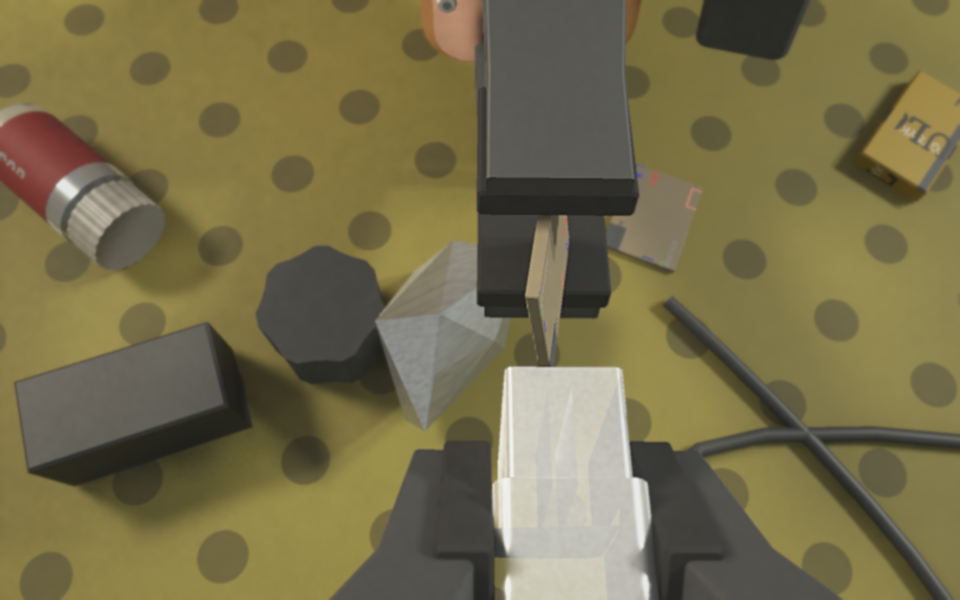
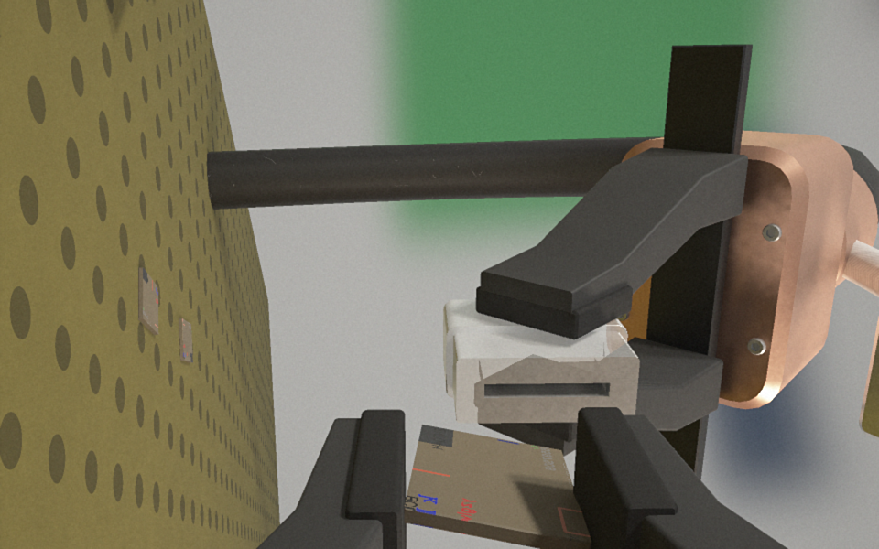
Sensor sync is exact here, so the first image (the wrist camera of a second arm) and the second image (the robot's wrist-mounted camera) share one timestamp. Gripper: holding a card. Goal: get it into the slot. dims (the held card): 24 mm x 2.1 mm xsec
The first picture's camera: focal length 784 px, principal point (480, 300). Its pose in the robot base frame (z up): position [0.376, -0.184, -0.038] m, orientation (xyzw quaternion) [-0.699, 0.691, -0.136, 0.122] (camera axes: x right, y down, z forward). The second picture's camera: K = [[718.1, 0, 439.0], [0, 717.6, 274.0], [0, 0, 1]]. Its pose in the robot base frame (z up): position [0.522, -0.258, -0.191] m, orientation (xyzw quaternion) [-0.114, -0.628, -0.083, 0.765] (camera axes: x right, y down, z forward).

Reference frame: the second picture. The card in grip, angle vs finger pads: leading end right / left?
right

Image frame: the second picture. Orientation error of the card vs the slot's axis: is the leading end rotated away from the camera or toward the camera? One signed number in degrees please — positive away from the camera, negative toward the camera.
+10

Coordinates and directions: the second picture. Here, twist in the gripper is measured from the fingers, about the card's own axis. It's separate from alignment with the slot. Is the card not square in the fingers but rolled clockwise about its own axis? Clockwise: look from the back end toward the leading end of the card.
yes

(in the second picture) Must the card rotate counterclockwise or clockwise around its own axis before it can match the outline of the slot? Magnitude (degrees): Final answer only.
10° counterclockwise

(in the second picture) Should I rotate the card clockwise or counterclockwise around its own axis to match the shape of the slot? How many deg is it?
10° counterclockwise
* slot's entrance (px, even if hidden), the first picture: (551, 424)
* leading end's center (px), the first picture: (539, 340)
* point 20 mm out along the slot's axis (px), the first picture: (546, 299)
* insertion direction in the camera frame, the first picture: [0.00, 0.86, -0.51]
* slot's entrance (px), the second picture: (547, 390)
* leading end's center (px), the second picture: (490, 442)
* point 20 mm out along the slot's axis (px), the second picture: (567, 441)
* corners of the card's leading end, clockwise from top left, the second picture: (422, 423), (561, 449), (558, 461), (420, 435)
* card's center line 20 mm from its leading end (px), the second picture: (493, 492)
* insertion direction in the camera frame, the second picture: [-0.03, -0.28, 0.96]
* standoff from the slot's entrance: 20 mm
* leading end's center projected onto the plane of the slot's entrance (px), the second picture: (480, 391)
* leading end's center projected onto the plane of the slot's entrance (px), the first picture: (544, 456)

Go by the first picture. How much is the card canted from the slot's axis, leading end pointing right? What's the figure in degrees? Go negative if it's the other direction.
-9

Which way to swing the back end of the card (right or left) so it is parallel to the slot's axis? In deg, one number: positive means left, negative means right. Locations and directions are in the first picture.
+9
